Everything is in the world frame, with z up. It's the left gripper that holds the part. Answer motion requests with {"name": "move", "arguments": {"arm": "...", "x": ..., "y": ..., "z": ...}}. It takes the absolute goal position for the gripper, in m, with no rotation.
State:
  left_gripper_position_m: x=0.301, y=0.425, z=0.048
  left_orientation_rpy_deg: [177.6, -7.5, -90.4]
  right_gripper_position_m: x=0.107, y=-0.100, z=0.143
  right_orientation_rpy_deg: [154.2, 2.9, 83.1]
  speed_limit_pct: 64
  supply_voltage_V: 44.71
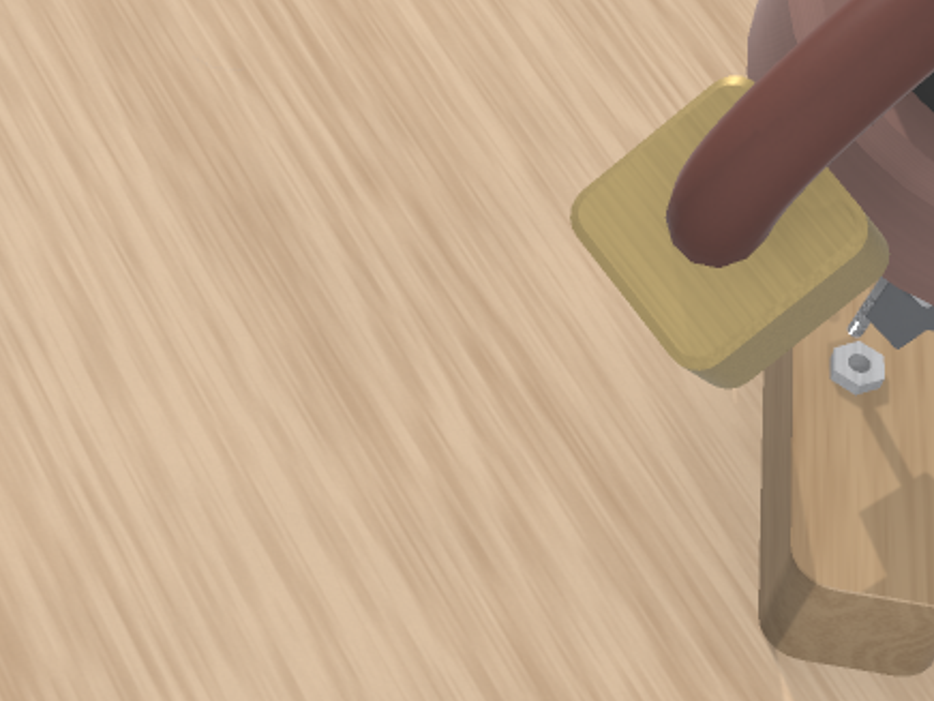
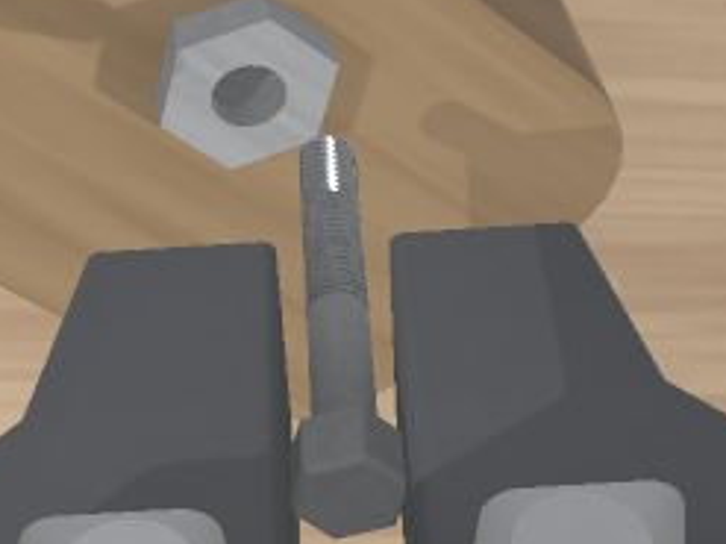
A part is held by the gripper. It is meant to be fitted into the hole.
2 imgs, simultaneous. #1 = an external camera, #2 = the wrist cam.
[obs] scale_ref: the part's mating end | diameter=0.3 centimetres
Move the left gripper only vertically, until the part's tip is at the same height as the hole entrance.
{"name": "move", "arguments": {"arm": "left", "x": 0.301, "y": 0.425, "z": 0.042}}

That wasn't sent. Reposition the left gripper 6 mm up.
{"name": "move", "arguments": {"arm": "left", "x": 0.301, "y": 0.425, "z": 0.054}}
